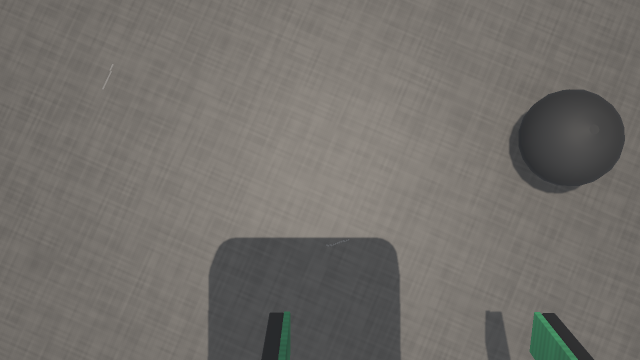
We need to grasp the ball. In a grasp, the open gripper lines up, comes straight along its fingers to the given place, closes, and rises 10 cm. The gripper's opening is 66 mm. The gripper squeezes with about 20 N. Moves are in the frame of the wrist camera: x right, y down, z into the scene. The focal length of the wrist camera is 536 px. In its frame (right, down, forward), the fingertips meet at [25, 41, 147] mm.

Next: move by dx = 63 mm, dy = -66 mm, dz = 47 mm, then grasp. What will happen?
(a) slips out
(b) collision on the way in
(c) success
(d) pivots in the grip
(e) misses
c
